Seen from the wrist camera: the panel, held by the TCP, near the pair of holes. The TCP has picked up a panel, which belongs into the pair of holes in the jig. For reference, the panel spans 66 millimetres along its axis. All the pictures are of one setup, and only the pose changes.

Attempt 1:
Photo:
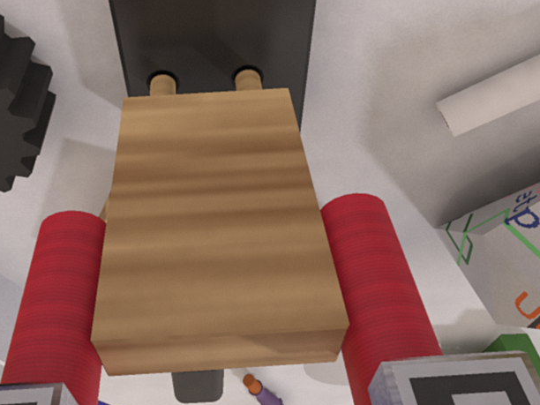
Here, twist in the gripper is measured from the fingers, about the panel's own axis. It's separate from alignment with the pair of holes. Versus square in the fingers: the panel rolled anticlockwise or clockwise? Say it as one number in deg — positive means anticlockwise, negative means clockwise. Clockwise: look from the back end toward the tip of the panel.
0
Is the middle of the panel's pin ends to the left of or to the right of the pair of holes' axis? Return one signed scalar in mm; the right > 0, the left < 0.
0.0
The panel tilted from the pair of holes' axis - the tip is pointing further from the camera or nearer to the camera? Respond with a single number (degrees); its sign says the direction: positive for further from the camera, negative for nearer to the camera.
0
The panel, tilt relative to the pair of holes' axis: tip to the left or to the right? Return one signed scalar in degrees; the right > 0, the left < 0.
0
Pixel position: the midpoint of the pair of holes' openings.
(205, 80)
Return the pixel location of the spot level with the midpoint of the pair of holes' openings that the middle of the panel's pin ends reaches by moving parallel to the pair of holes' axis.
(205, 80)

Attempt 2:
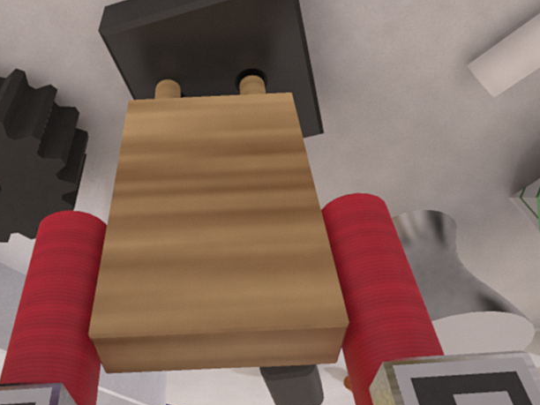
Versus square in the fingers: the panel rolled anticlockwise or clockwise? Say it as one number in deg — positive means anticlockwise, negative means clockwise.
0
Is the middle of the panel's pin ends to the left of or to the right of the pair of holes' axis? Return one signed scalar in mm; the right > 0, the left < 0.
-0.3
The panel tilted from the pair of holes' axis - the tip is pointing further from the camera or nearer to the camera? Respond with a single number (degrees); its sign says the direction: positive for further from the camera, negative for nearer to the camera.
0
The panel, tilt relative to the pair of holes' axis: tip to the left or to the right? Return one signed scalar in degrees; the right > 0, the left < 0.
1
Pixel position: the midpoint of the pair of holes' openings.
(211, 92)
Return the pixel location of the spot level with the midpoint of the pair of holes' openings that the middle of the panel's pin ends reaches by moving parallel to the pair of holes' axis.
(209, 85)

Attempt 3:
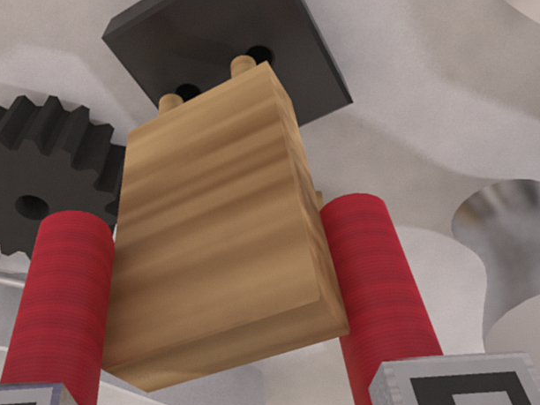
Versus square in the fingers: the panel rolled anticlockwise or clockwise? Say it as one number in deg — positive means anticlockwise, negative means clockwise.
29
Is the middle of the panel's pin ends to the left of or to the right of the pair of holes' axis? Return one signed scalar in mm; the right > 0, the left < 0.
-3.8
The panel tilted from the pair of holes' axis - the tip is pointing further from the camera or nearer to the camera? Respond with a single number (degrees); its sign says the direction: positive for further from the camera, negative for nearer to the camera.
-6
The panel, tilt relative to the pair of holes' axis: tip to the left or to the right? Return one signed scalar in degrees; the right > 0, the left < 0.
-5
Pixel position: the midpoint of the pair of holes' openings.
(222, 78)
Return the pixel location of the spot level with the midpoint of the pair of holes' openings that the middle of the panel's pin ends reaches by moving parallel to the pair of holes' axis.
(206, 79)

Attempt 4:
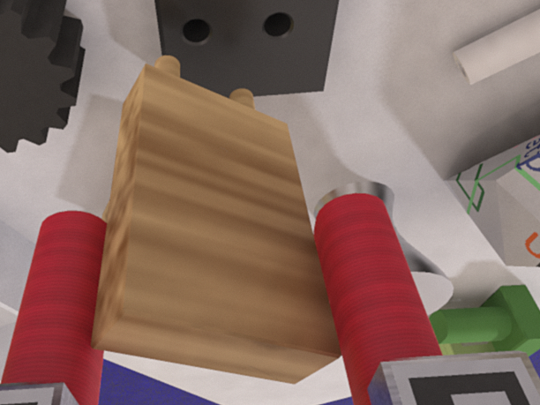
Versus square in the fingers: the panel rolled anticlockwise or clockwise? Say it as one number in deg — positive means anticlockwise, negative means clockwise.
-32
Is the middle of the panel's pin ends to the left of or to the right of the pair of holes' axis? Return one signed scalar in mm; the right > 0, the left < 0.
-9.7
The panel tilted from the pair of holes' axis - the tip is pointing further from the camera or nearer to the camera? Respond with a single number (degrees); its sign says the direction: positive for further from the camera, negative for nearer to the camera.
3
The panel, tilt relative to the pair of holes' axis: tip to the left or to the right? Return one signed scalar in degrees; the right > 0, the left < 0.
1
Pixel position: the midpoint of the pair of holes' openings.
(237, 29)
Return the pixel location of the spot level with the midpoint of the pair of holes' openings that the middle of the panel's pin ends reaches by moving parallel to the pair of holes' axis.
(202, 53)

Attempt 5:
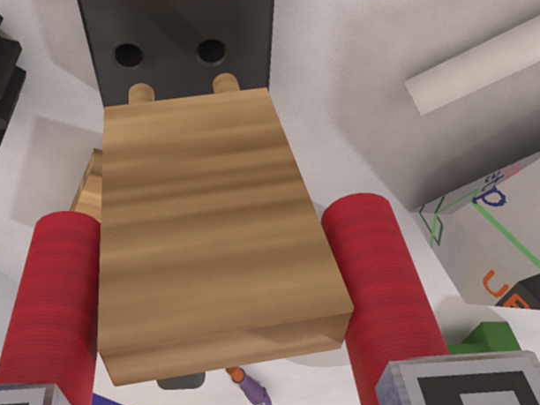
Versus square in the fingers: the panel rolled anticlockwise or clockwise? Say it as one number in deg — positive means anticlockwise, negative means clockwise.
0
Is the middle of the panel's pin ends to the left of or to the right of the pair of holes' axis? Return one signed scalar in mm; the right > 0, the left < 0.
3.3
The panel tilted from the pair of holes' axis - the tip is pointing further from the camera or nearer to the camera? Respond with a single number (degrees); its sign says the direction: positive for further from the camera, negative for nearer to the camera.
2
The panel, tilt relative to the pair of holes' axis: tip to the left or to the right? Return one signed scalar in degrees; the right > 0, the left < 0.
-6
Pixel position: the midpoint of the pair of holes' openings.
(170, 54)
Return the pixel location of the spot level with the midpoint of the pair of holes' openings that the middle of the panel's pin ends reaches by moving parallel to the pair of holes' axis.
(182, 72)

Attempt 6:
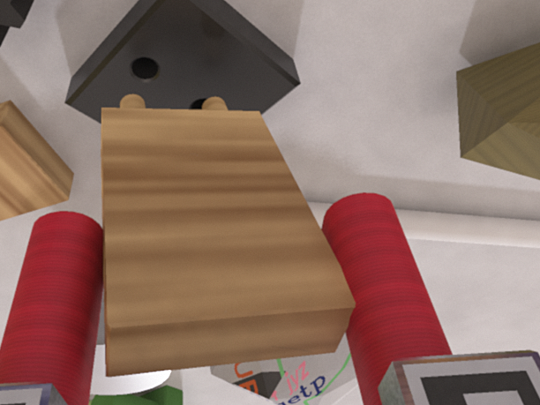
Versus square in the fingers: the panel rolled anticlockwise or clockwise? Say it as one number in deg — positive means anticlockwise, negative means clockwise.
-11
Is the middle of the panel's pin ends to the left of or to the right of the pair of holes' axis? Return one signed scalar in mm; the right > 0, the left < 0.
-0.4
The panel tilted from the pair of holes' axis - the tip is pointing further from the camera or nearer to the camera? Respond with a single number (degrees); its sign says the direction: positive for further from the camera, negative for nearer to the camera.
8
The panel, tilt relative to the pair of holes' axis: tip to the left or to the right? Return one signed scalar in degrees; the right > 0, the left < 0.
-8
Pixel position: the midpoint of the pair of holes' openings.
(175, 90)
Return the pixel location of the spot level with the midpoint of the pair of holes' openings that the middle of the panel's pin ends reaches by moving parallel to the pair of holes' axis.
(173, 80)

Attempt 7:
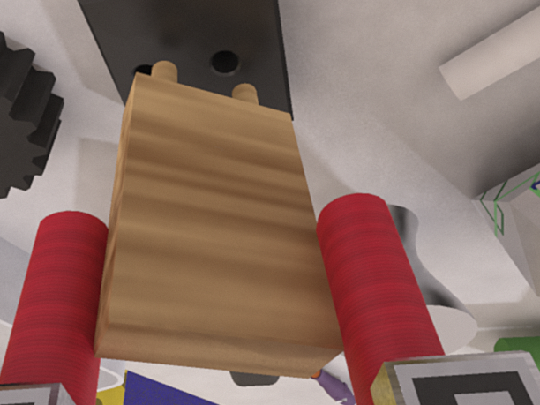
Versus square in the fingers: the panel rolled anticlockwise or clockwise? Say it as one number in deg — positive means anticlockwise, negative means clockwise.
-23
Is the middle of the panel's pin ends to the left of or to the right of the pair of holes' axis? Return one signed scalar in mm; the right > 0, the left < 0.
5.1
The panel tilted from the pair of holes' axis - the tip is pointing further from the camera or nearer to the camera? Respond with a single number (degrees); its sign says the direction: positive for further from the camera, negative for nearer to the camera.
1
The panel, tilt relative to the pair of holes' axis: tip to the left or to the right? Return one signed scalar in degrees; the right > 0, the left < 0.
-3
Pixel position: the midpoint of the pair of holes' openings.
(185, 70)
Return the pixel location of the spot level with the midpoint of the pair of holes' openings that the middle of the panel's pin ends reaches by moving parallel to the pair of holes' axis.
(205, 67)
